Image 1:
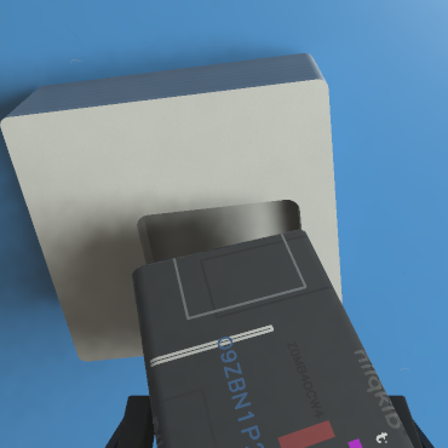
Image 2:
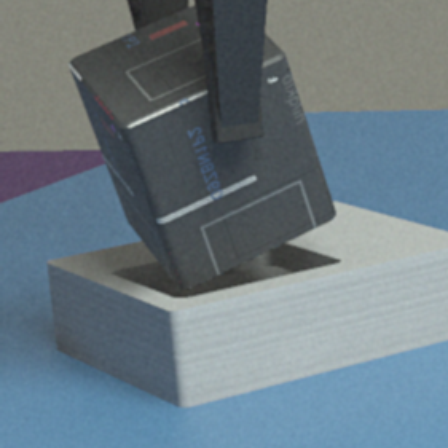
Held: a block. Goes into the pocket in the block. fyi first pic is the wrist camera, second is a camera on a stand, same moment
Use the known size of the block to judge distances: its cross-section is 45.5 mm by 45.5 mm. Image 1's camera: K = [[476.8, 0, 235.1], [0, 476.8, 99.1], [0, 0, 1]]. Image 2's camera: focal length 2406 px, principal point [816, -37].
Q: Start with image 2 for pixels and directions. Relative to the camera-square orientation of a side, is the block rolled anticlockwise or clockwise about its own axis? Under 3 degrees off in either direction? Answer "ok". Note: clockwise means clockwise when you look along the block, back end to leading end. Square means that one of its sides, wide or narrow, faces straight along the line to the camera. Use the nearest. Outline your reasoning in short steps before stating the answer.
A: Across its leading end, its midline runs from [156, 255] to [305, 184]
Square to the camera, that would run from [152, 247] to [309, 191]
So it's rolled about 11° anticlockwise
Final answer: anticlockwise
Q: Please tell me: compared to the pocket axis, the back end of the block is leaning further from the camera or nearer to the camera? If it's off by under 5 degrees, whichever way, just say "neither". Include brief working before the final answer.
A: If it were straight, the block would be seen about 79° from end-on
It's seen about 58° from end-on
Its back end leans 79 - 58 = 21° nearer to the camera, so its leading end points further from the camera
Final answer: nearer
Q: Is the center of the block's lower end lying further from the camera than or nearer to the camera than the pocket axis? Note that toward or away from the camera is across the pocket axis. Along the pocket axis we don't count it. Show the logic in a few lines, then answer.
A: Image 2: leading end at [231, 219], pocket at [226, 267]
Image 1: leading end at [220, 294], pocket at [227, 273]
Let g be the gap along the axis, d the offset away from image 2's camera, and s the offset to the right in image 2
s ≈ 2.8 mm
In image 2 it looks 12.6 mm out along the axis: 0.98 g + 0.22 d = 12.6
In image 1 it looks -1.7 mm across the axis (right is positive): -0.97 d + 0.25 s = -1.7
Solving: g = 12.3 mm, d = 2.5 mm
Final answer: further
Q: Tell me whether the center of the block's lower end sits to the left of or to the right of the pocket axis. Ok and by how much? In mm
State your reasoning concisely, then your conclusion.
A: Leading end at [231, 219], pocket at [226, 267]
Gap along the axis ≈ 12.3 mm
Pushed straight in, it lands at [236, 263]
Its miss has a component of 10.7 px to the right
Scale that way ≈ 3.81 px/mm
Offset = 10.7 / 3.81 = 2.8 mm
Final answer: 2.8 mm right
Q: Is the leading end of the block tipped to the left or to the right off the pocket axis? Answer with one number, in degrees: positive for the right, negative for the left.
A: 11
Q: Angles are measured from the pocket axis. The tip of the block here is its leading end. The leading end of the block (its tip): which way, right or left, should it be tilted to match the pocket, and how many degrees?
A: Left, 11°
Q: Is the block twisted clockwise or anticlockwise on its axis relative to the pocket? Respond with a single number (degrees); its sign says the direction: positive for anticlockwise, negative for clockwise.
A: -7
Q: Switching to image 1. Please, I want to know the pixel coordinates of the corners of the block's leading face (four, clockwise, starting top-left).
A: [134, 267], [302, 228], [285, 314], [147, 353]
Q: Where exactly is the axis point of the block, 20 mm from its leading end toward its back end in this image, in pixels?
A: [242, 367]
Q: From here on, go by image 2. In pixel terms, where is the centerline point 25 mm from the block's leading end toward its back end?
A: [205, 144]
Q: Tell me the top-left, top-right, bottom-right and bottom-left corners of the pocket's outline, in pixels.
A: [107, 272], [268, 237], [346, 261], [179, 300]
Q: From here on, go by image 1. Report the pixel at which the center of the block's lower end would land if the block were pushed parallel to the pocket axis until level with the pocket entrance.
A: [221, 264]
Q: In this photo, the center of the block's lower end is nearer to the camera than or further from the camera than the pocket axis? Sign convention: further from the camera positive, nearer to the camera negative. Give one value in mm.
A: -3.3
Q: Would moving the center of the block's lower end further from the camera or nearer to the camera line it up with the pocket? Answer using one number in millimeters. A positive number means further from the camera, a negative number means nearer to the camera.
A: 3.3
